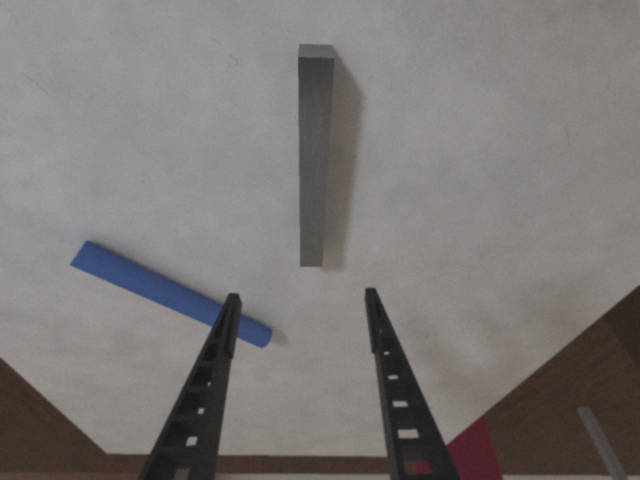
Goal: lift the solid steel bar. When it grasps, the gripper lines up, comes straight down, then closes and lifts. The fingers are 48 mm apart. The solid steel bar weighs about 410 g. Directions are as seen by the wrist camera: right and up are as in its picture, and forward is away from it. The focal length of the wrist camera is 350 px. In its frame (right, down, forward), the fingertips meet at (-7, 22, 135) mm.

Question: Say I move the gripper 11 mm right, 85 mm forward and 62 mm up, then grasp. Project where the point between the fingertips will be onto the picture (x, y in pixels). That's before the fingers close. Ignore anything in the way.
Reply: (327, 176)

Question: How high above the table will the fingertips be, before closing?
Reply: 13 mm

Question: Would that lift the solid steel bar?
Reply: Yes.

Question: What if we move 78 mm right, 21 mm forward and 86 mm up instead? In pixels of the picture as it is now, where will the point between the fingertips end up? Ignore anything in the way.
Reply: (478, 96)

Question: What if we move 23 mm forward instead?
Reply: (305, 287)
